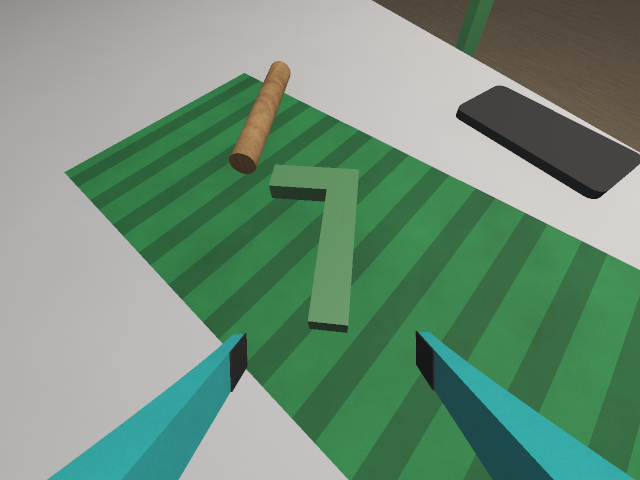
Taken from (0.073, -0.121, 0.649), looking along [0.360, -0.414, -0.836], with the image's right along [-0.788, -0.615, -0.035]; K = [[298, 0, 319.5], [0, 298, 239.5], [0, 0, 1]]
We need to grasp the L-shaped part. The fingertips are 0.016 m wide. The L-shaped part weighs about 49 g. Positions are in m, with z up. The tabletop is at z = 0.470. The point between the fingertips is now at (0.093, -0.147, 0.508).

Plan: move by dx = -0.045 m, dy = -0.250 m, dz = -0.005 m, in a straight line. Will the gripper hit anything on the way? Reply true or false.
false

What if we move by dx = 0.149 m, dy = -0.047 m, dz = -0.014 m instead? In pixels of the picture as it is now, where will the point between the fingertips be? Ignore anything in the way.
(207, 174)

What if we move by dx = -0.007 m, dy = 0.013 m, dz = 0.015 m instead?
(325, 379)

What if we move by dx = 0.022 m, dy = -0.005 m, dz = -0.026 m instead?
(305, 329)

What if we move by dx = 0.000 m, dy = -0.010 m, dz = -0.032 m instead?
(341, 348)
